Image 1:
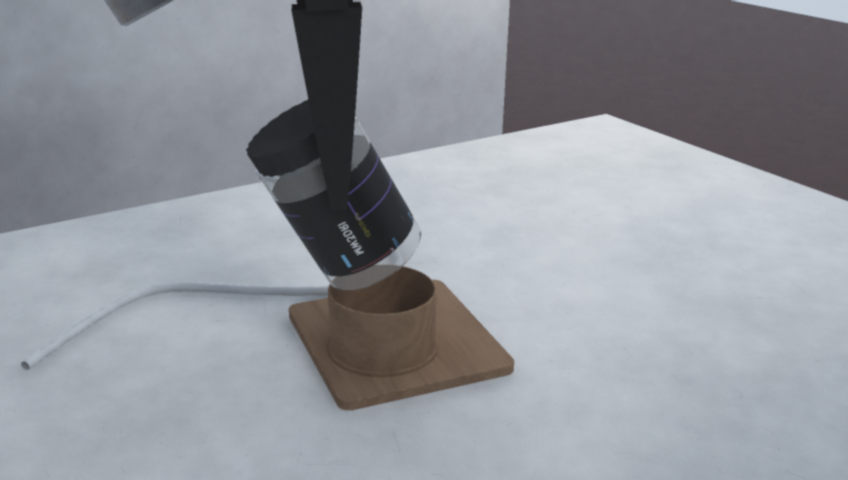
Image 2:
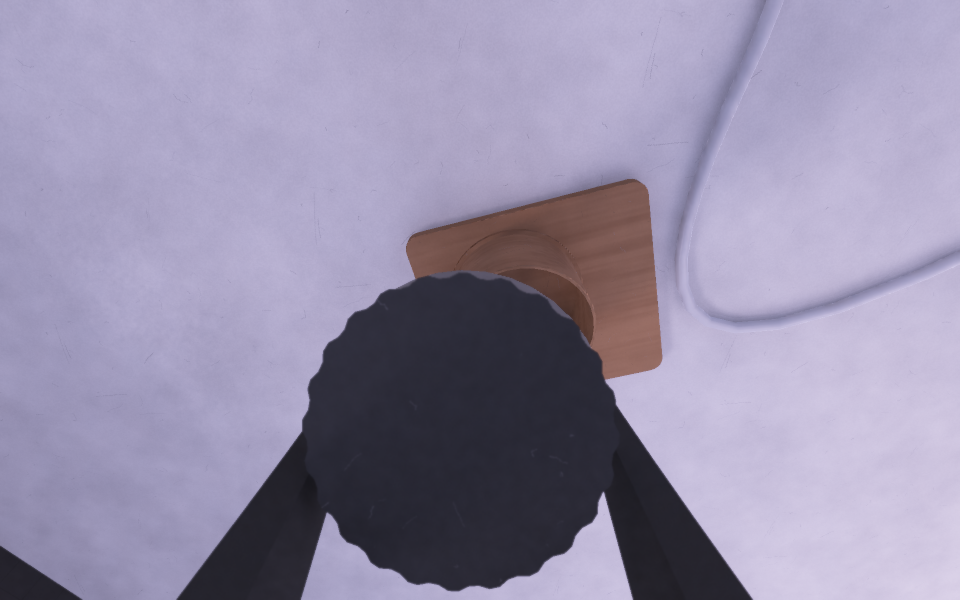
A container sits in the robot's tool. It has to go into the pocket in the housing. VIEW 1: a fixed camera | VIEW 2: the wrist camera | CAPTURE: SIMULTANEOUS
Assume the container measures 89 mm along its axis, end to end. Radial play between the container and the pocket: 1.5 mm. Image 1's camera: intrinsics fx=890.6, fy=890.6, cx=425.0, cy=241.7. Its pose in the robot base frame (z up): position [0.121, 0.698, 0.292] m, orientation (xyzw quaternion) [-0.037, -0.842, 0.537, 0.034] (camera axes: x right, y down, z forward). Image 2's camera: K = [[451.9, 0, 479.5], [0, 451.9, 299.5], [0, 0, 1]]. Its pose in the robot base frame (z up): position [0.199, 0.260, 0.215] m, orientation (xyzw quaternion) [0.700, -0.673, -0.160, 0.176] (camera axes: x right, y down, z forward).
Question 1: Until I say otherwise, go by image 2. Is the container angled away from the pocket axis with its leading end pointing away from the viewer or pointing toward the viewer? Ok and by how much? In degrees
28° away
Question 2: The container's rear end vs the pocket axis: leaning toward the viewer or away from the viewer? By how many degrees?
28° toward
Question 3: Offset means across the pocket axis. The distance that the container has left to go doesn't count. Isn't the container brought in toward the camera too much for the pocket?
Yes
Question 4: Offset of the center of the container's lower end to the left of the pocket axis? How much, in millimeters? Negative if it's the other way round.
+19
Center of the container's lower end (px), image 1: x=375, y=256
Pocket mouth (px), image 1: x=382, y=288
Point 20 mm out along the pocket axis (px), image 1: x=382, y=257
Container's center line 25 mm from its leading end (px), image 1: x=354, y=221
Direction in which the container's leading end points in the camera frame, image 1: [0.44, 0.76, 0.48]
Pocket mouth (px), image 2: x=523, y=332
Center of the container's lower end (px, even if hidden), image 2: x=478, y=364
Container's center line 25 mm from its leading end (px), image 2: x=475, y=374
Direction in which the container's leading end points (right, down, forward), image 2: [0.03, 0.01, 1.00]
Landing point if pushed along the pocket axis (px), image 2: x=477, y=322
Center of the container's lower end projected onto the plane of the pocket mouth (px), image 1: x=376, y=305
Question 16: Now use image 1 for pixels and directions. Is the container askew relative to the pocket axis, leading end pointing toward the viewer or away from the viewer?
Away
